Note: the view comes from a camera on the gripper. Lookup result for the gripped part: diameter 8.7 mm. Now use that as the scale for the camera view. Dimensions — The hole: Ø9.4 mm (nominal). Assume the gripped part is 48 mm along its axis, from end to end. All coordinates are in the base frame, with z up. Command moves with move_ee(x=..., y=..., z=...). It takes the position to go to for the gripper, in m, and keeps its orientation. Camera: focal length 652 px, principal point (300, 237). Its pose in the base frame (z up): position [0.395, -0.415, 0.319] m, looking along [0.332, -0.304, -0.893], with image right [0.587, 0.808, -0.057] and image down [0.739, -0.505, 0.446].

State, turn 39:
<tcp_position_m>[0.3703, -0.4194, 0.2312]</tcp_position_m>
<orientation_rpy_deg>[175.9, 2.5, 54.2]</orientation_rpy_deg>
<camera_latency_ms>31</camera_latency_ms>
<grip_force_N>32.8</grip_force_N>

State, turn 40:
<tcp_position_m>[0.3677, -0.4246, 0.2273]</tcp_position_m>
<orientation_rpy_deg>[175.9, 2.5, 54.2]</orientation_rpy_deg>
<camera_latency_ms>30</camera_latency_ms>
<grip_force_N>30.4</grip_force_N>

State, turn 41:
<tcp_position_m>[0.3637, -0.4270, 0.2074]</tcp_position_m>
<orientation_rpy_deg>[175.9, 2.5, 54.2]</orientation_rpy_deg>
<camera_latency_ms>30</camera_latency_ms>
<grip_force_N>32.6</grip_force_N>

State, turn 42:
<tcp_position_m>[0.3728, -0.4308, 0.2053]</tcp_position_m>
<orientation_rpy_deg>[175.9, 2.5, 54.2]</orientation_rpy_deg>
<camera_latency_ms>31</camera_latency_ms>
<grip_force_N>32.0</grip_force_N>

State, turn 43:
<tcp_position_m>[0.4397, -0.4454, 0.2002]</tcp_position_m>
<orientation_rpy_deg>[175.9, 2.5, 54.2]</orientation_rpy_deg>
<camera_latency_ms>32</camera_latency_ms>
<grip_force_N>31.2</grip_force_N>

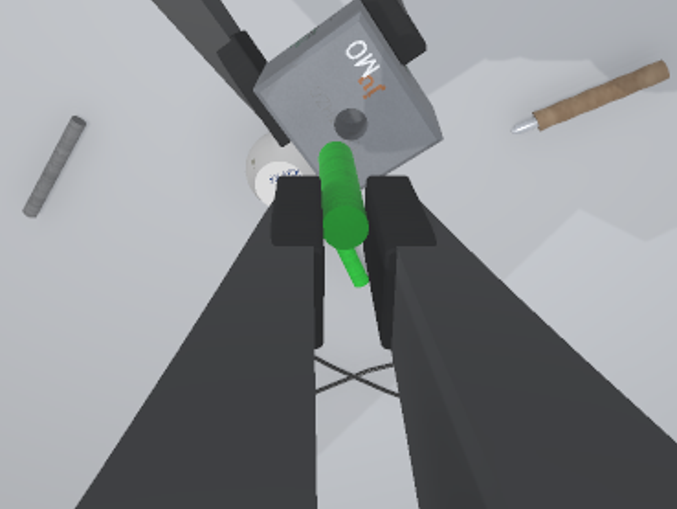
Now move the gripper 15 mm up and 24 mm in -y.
move_ee(x=0.4397, y=-0.4694, z=0.2152)
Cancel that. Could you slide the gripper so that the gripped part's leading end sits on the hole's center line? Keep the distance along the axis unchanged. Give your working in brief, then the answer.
Now at [0.4397, -0.4454, 0.2002]
Move by [0.0009, 0.0036, 0.0001]
x: 0.4397 + 0.0009 = 0.4406
y: -0.4454 + 0.0036 = -0.4418
z: 0.2002 + 0.0001 = 0.2003
Answer: move_ee(x=0.4406, y=-0.4418, z=0.2003)
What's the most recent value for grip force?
31.2 N
